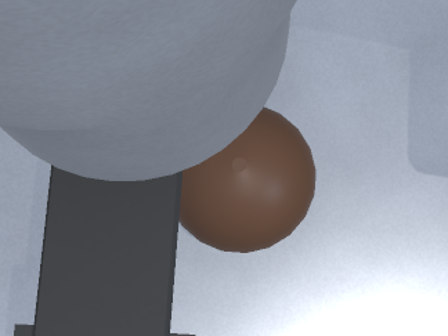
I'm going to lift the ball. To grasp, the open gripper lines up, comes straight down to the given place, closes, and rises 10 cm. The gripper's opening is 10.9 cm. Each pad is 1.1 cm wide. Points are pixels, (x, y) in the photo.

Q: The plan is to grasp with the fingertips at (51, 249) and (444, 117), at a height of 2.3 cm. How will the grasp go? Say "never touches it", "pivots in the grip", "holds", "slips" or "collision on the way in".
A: holds
